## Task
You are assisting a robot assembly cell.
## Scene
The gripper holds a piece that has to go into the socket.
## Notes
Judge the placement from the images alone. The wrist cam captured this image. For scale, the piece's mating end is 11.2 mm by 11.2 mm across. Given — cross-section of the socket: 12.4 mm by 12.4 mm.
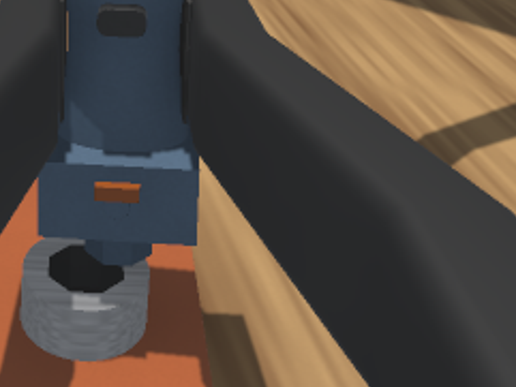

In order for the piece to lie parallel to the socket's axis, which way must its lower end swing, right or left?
Left

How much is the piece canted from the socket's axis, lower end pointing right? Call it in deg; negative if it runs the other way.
2

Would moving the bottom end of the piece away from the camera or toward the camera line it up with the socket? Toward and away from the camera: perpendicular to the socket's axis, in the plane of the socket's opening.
Toward

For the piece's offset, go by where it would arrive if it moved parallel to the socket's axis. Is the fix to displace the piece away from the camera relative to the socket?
No
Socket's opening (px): [86, 267]
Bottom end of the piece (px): [118, 245]
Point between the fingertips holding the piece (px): [121, 23]
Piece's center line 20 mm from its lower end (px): [121, 138]
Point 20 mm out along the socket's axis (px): [92, 160]
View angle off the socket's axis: 54 degrees
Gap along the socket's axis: 2.2 mm
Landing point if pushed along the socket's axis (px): [118, 256]
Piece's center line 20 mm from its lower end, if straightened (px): [125, 138]
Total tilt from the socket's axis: 2 degrees
